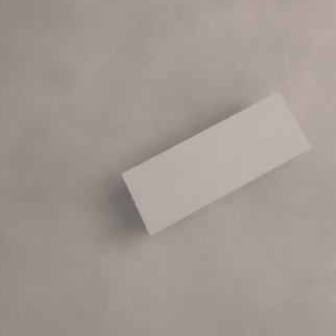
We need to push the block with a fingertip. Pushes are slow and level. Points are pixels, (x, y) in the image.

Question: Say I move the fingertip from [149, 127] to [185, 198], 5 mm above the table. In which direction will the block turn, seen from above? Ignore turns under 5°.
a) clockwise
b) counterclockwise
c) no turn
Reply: b

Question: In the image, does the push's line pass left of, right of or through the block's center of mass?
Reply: Left of it

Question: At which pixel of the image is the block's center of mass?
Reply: [218, 163]

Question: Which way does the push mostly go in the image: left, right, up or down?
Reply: down
